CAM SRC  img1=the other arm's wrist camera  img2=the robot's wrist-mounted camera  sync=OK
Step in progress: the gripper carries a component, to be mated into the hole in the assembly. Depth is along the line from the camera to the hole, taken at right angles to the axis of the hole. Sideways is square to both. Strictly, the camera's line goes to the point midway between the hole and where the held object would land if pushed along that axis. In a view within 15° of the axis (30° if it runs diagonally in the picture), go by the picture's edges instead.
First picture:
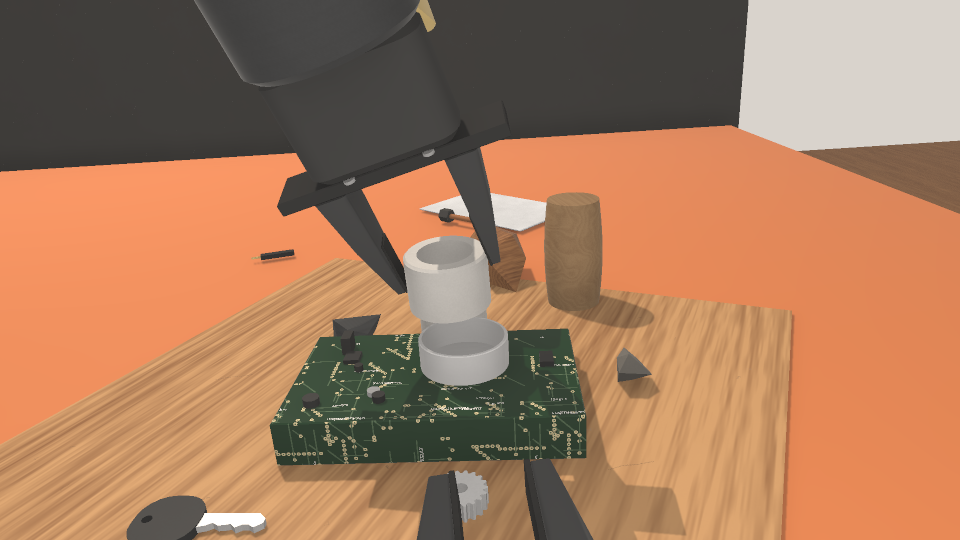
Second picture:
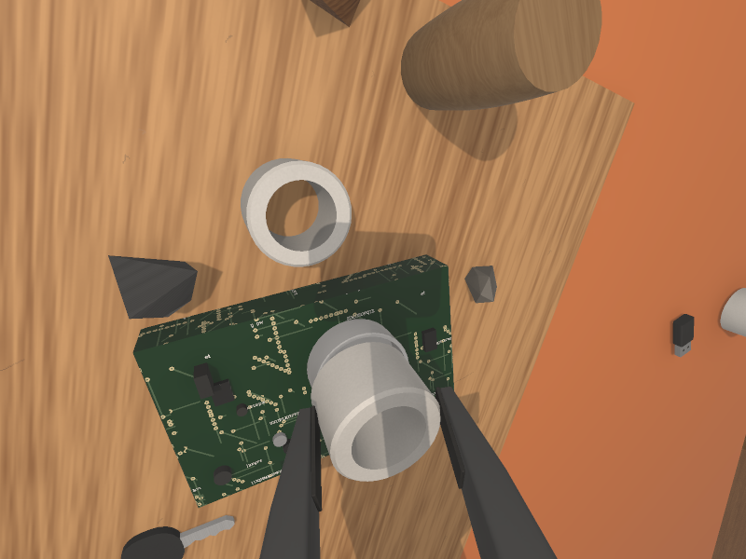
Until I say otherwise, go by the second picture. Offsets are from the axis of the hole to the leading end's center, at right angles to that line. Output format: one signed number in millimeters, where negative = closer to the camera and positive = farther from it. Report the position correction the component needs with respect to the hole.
9
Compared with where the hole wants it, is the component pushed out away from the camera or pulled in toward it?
Pulled in
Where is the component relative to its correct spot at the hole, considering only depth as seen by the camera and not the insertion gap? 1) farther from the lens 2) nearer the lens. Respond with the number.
2
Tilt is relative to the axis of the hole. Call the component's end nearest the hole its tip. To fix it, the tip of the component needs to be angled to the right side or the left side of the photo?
It needs to be angled to the left side.
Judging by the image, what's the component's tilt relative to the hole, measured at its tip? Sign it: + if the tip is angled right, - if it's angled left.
3°
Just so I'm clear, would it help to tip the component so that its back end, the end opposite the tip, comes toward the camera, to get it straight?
Yes
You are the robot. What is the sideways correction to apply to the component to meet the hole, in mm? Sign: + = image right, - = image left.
+2 mm
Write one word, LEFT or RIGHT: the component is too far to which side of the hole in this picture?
LEFT
